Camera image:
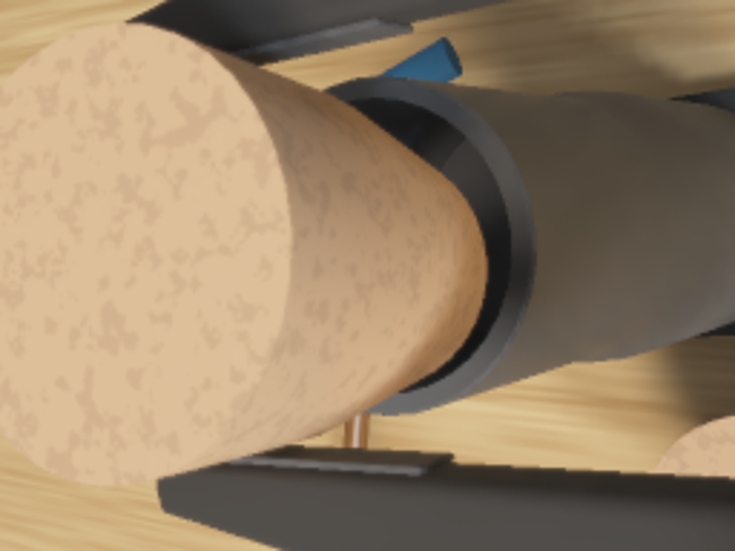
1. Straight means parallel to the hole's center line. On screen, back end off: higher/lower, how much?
Higher, 5°
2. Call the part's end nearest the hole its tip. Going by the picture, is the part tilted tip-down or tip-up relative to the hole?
tip-down
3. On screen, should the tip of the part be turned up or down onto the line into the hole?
up
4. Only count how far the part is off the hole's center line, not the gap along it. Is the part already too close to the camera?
Yes
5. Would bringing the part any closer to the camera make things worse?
Yes
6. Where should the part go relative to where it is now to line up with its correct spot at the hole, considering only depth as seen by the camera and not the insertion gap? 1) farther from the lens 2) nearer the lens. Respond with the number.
1
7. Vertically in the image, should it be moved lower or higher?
Higher
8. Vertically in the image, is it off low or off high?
Low
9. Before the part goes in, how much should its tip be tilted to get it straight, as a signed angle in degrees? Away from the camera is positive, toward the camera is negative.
-3°
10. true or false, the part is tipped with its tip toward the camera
false
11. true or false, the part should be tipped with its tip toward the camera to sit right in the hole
true
